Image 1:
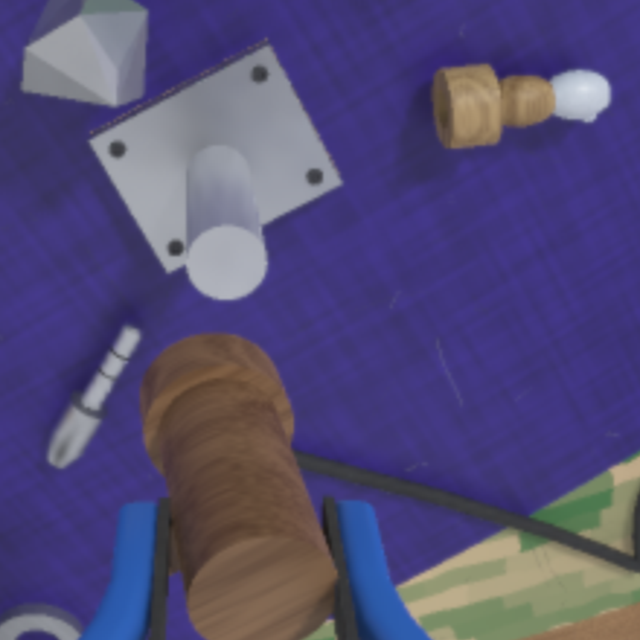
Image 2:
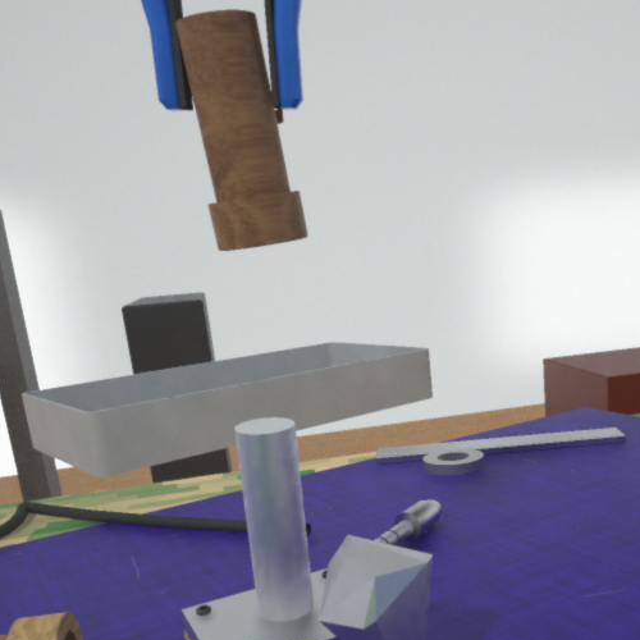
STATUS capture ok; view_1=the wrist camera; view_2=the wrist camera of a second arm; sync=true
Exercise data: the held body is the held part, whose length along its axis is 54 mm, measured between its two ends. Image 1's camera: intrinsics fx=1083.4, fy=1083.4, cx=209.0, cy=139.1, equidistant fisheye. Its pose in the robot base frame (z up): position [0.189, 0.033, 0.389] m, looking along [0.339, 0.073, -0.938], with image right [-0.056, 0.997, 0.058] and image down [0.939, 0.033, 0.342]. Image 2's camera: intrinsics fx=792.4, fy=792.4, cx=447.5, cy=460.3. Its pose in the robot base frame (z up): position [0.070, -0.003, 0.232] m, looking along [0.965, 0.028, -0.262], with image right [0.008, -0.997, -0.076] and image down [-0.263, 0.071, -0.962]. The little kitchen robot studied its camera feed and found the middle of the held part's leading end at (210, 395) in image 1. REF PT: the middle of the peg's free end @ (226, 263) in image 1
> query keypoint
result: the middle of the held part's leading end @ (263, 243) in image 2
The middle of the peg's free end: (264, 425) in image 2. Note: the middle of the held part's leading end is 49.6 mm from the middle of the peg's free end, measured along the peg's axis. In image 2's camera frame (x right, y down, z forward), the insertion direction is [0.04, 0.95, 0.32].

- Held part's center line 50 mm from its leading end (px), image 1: (259, 579)
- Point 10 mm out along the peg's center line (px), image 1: (228, 282)
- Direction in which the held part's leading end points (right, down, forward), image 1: [-0.13, -0.27, 0.96]
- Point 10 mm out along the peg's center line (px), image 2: (260, 391)
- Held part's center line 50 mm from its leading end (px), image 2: (219, 36)
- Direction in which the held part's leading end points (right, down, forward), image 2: [0.14, 0.93, 0.34]
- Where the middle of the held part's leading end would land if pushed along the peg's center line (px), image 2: (283, 421)
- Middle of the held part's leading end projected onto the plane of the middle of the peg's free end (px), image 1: (204, 278)
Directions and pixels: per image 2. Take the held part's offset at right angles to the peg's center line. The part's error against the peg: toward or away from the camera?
Away
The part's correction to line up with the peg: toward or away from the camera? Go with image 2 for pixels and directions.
Toward
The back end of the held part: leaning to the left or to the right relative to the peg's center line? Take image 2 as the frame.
Left
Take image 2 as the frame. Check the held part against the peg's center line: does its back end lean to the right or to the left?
Left
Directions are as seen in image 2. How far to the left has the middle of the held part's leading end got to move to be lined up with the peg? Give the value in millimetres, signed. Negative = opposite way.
5.2
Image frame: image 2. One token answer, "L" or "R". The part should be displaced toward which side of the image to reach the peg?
L
